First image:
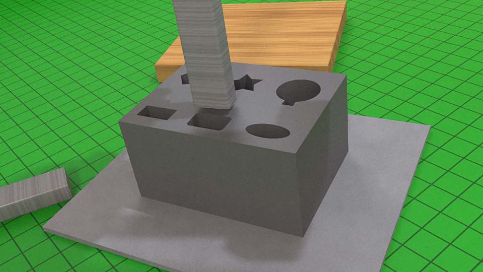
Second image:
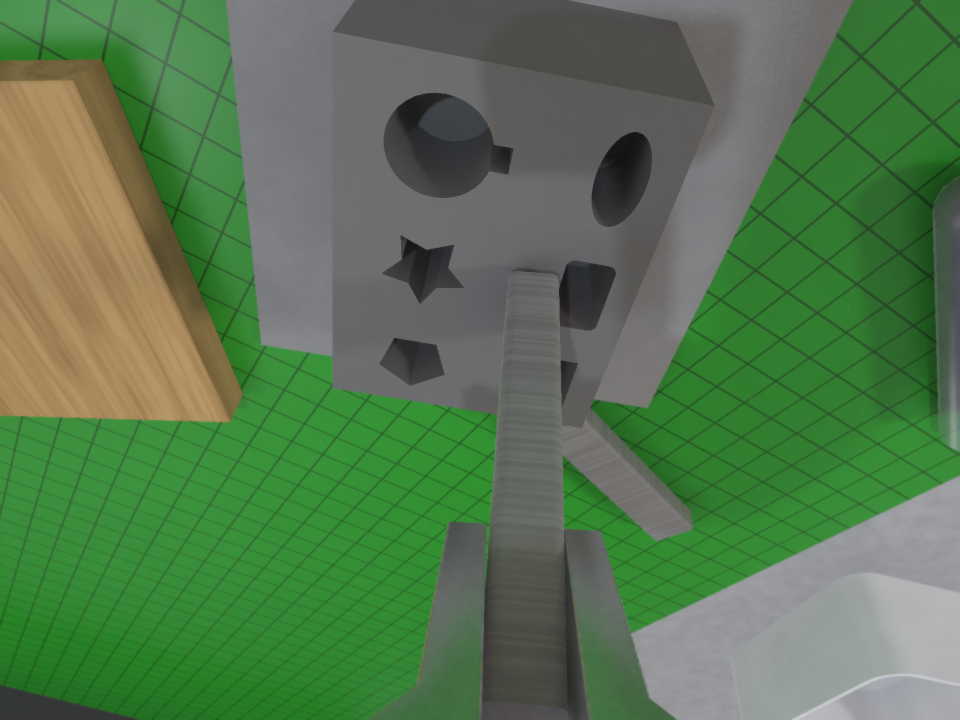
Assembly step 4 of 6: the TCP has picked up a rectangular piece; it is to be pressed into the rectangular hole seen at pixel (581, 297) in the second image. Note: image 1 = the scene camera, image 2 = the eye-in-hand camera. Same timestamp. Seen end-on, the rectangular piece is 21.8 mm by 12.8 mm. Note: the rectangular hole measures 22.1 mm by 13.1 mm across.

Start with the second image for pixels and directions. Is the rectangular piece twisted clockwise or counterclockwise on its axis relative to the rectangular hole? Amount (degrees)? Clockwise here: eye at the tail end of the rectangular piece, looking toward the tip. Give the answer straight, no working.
6 deg counterclockwise

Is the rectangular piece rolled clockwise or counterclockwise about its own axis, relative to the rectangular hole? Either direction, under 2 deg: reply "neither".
counterclockwise
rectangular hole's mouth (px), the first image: [209, 121]
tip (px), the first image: [215, 102]
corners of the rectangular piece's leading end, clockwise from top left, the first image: [202, 94], [237, 97], [229, 109], [192, 106]
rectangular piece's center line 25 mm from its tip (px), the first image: [207, 61]
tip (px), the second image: [530, 306]
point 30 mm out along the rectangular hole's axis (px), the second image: [586, 377]
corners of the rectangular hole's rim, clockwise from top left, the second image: [568, 259], [618, 267], [594, 331], [548, 324]
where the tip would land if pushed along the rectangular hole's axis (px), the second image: [530, 297]
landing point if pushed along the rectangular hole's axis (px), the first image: [216, 107]

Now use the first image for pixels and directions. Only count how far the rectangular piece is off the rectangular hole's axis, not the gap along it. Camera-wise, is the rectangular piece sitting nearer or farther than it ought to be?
farther

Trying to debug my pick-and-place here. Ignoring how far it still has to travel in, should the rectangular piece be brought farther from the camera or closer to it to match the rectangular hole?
Closer
